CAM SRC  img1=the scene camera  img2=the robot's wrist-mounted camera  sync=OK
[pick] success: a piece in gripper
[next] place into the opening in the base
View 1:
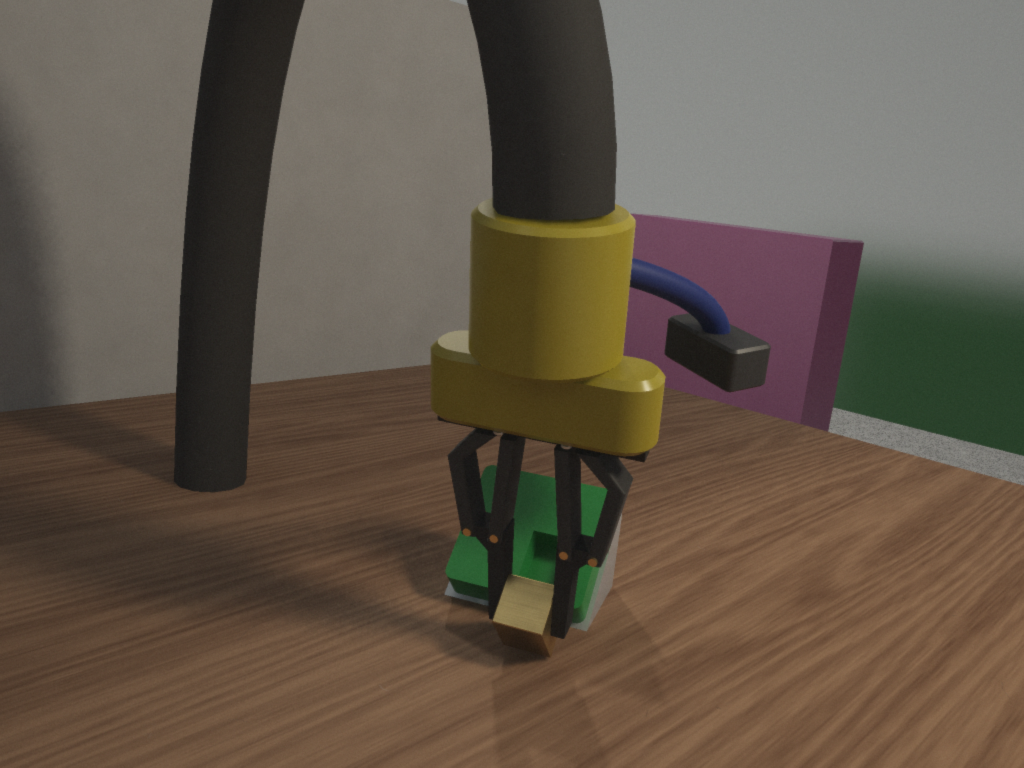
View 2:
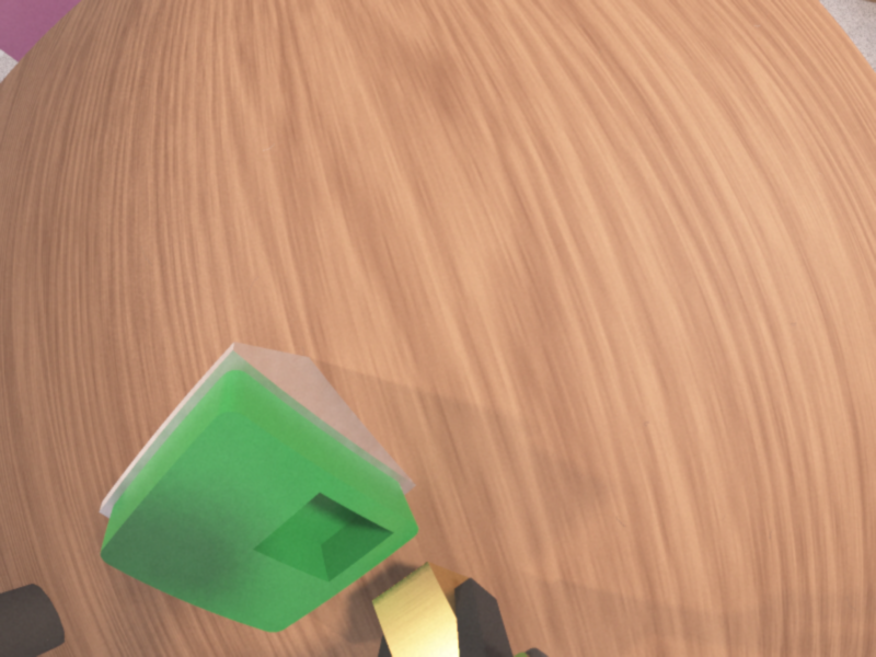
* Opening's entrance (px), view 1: (552, 561)
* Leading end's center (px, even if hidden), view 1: (534, 627)
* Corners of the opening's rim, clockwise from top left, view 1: (533, 530), (587, 542), (571, 594), (516, 580)
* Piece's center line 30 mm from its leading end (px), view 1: (526, 608)
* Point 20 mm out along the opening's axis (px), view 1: (548, 546)
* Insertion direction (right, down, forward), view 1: [0.15, 0.59, 0.79]
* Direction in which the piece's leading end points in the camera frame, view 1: [0.16, 0.56, 0.82]
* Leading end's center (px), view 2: (421, 588)
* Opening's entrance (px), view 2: (324, 542)
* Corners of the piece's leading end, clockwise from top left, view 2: (373, 599), (427, 561), (466, 576), (417, 611)
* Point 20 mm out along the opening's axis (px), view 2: (335, 592)
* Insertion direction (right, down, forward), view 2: [-0.35, -0.38, 0.86]
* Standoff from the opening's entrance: 7.2 mm
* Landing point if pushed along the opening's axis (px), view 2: (415, 574)
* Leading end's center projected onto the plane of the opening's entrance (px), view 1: (536, 632)

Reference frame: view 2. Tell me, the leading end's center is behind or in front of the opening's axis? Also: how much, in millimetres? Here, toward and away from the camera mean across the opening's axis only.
Behind, 34.3 mm

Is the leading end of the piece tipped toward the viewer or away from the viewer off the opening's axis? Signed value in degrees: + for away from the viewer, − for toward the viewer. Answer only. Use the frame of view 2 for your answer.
-2

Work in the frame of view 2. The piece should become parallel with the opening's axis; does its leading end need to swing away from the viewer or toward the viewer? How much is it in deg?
Away, 2 degrees

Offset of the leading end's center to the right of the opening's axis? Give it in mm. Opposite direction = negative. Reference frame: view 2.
+27.5

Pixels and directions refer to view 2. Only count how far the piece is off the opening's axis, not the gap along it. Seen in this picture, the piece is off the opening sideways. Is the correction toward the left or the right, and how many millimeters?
Toward the left, 27.5 mm

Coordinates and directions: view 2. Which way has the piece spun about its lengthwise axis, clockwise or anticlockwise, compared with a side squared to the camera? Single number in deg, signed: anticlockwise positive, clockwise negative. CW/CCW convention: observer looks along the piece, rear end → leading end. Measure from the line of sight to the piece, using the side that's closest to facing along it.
+28

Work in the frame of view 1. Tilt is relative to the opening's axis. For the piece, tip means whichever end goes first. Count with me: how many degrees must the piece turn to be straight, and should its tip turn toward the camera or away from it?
2 degrees, toward the camera.

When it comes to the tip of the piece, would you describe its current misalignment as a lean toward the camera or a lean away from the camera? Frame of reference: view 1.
Away

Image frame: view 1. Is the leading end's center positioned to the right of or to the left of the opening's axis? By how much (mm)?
Left, 20.4 mm

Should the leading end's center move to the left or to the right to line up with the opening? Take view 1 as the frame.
Right
